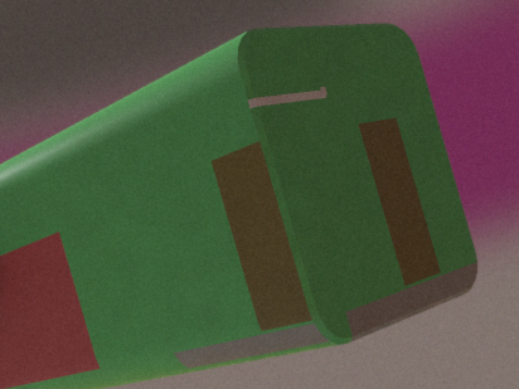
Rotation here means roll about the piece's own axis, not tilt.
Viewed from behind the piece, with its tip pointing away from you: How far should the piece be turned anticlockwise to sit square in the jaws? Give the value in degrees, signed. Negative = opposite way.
6
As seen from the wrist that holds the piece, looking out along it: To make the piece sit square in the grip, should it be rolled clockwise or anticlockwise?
Anticlockwise
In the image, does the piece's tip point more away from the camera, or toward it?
Toward
